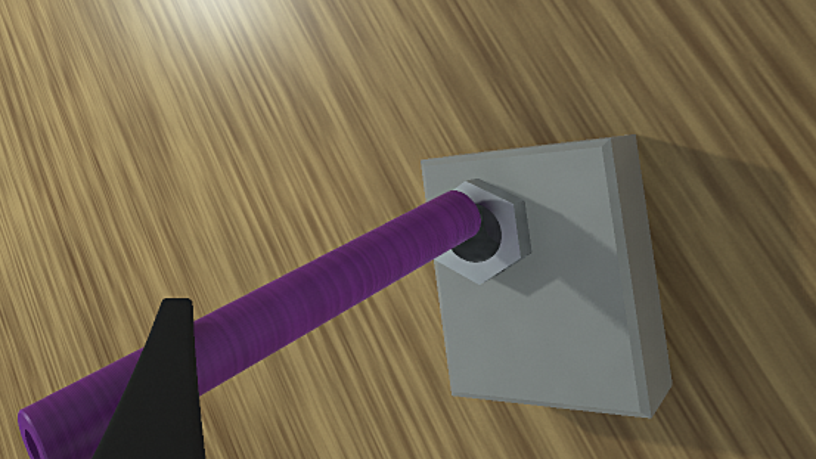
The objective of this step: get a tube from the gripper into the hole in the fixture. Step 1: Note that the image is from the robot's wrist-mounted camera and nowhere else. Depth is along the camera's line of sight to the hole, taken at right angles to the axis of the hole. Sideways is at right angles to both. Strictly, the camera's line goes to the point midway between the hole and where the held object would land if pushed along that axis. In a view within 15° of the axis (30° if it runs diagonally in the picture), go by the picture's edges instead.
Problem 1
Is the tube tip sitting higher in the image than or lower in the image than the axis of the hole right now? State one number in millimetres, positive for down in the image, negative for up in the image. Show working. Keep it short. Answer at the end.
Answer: Tip at (459, 214), hole at (472, 232)
Gap along the axis ≈ 5.7 mm
Pushed straight in, it lands at (468, 211)
Its miss has a component of 21.5 px up in the image
Scale that way ≈ 3.78 px/mm
Offset = 21.5 / 3.78 = 5.7 mm
Answer: -5.7

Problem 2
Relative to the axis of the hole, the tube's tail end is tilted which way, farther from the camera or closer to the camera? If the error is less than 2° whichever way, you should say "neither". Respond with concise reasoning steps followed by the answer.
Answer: If it were straight, the tube would be seen about 25° from end-on
It's seen about 44° from end-on
Its tail end leans 44 - 25 = 19° farther from the camera, so its tip points closer to the camera
Answer: farther

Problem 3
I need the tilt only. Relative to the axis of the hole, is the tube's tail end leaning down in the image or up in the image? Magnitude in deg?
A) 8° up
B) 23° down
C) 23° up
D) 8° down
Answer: D
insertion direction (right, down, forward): [0.64, -0.04, 0.77]
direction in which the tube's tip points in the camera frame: [0.78, -0.28, 0.56]
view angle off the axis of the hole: 25°
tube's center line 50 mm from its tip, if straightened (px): (359, 243)
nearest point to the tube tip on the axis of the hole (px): (463, 235)
